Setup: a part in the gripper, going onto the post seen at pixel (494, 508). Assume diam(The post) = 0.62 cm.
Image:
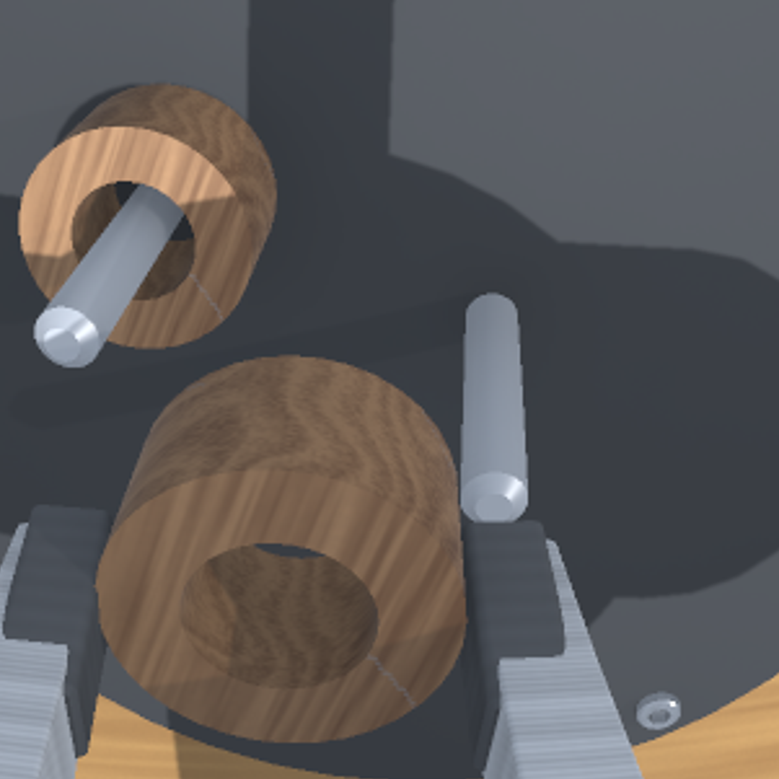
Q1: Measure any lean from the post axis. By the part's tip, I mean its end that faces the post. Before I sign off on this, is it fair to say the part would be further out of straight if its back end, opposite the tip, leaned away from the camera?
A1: No
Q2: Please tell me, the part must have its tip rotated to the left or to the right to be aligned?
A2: To the right.
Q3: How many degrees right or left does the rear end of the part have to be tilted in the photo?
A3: 3° left.
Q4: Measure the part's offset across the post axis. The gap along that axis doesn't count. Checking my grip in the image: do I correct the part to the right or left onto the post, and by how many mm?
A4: Right, 16.7 mm
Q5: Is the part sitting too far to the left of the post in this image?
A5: Yes
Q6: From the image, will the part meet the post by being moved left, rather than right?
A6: No
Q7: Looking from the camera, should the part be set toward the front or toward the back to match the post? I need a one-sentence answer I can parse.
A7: It should be set toward the back.
